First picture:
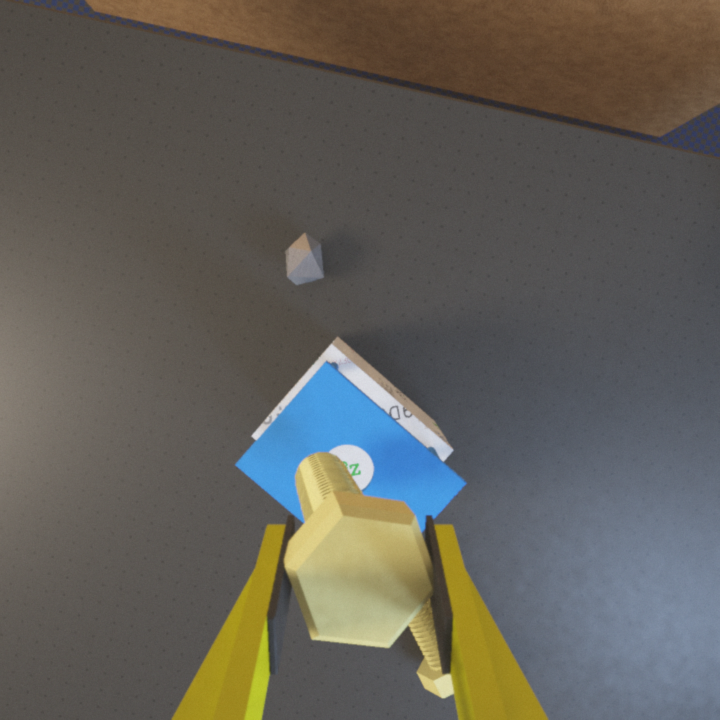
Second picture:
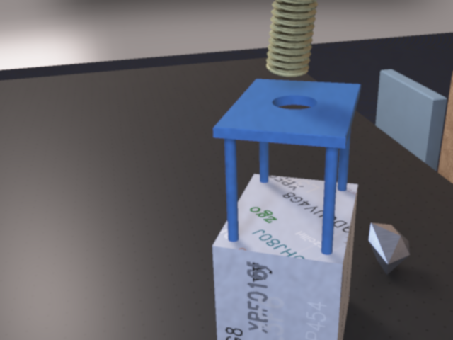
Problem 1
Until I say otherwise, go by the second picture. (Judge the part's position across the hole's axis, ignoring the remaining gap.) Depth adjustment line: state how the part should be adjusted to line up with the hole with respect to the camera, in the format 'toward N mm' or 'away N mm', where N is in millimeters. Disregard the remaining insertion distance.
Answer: toward 8.4 mm
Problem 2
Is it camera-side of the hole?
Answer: No.
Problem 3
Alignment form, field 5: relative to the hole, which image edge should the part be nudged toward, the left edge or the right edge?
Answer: Right edge
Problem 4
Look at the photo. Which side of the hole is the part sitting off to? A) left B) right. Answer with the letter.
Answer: A
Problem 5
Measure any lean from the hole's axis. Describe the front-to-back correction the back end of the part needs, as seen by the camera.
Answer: Leaning away from the camera
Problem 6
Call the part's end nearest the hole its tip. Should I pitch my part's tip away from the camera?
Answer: No.
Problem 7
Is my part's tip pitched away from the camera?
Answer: Yes.
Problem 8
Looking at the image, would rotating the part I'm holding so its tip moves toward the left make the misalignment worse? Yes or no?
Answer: Yes
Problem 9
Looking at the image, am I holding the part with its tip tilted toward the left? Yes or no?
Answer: Yes
